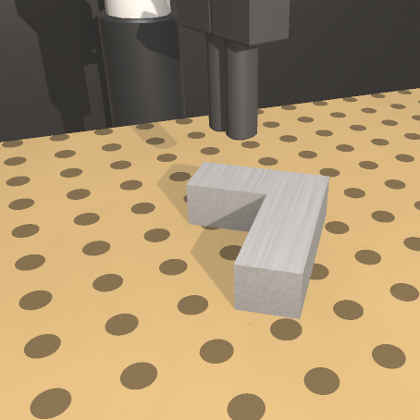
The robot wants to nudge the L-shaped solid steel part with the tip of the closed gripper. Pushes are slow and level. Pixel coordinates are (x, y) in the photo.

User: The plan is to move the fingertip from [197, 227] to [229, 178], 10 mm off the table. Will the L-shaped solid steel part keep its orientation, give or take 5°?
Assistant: No.
